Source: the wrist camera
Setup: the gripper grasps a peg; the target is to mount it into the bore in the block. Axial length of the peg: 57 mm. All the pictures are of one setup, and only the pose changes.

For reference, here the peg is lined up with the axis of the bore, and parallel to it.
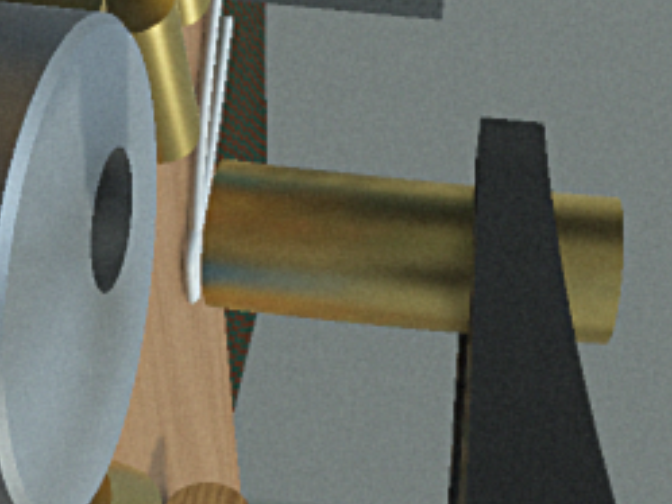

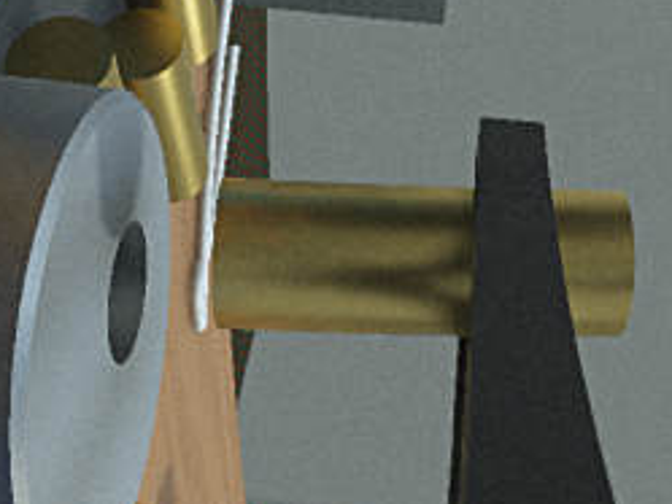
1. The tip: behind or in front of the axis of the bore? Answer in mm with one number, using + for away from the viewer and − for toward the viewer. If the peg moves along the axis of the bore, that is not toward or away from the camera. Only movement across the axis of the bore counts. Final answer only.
-4.5

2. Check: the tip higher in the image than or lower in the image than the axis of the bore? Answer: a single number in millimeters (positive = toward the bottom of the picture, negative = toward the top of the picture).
-7.5

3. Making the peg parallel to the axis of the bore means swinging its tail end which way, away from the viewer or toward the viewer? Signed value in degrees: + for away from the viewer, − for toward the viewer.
-4

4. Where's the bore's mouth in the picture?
(128, 292)

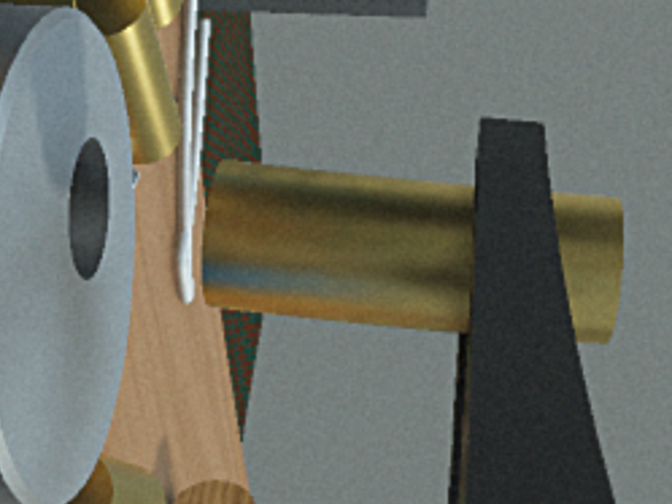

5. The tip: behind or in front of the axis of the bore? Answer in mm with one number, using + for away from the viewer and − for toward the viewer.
-4.9

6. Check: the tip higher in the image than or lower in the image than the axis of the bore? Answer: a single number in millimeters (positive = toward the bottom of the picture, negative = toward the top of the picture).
2.5

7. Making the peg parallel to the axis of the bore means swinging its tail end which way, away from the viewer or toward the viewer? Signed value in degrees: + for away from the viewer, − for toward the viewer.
0

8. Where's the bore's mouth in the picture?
(90, 208)

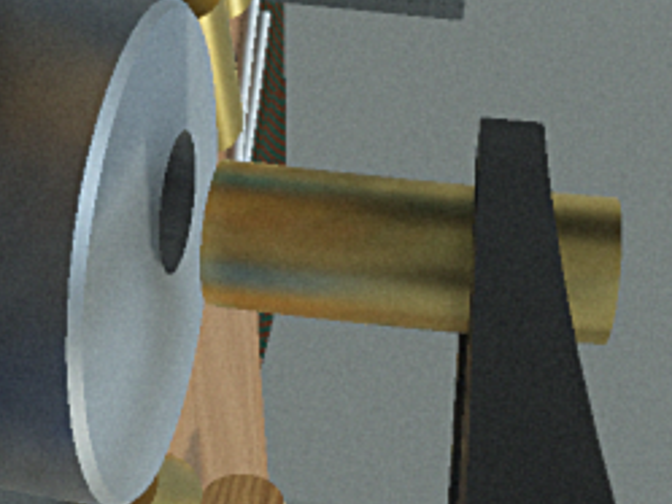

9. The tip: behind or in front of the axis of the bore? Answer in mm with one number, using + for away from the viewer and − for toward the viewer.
-3.0

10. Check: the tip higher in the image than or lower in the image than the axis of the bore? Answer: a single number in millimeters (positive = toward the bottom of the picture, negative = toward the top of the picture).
3.7

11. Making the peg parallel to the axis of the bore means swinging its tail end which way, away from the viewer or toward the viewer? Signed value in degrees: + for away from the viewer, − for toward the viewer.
0

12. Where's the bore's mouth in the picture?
(178, 202)

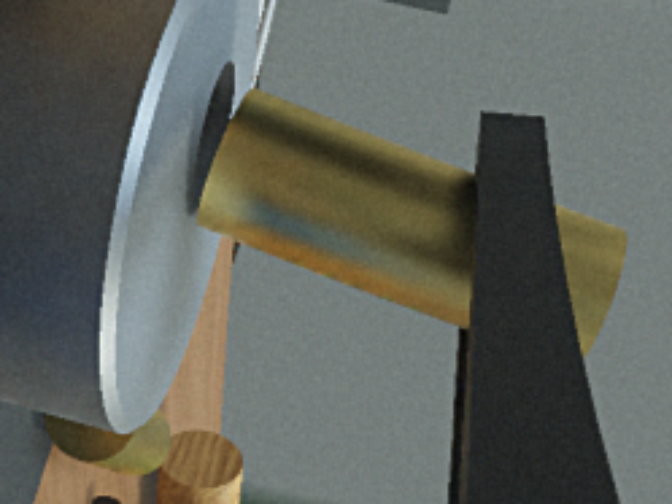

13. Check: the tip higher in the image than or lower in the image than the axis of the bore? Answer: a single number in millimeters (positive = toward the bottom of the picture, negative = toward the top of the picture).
3.1

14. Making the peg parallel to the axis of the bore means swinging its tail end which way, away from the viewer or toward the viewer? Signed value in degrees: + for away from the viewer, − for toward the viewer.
-1

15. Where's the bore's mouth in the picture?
(215, 132)

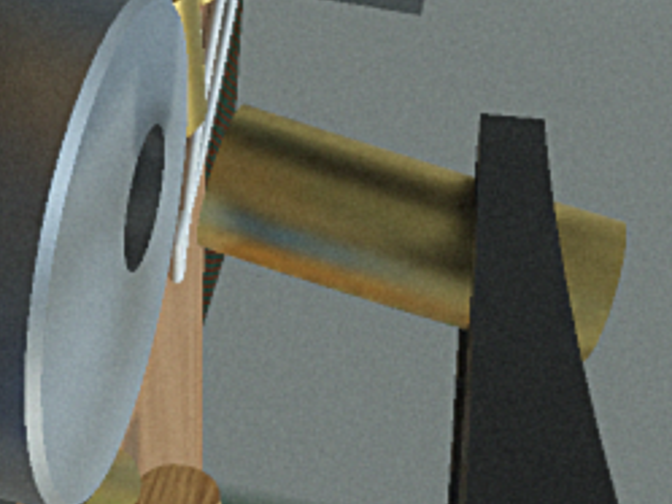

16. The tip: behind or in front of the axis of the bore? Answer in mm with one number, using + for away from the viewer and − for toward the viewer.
1.1

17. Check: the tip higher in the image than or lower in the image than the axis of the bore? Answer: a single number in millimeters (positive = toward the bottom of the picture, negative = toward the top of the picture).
-5.5

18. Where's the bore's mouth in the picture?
(145, 198)

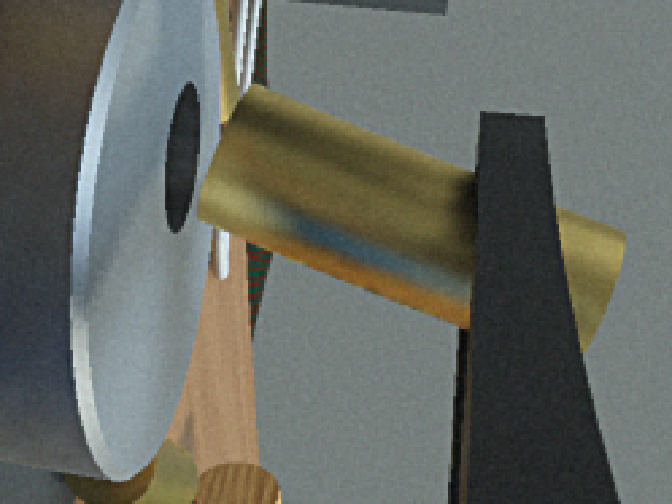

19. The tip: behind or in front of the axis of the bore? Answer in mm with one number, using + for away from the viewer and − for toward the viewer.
3.6

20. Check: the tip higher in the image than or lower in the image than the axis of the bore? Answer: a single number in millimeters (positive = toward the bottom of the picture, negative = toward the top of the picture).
-1.6

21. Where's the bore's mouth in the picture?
(183, 157)

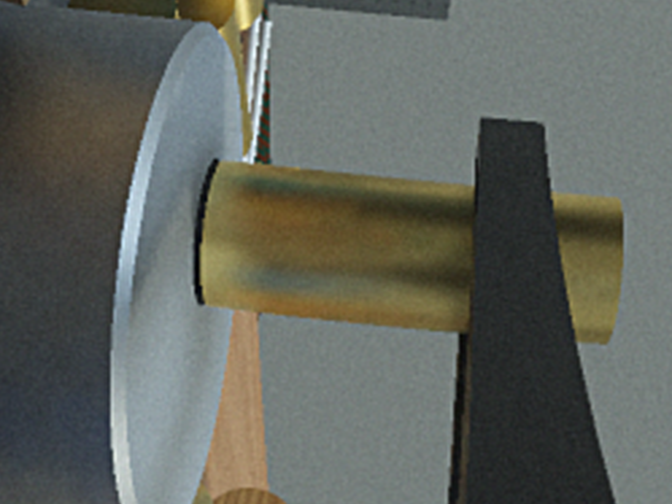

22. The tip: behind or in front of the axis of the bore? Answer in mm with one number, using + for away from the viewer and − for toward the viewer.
0.0

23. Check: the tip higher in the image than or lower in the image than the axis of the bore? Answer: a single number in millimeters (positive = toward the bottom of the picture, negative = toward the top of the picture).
0.0

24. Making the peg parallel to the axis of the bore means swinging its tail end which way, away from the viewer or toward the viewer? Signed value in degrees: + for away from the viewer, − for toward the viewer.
0

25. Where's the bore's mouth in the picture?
(209, 232)
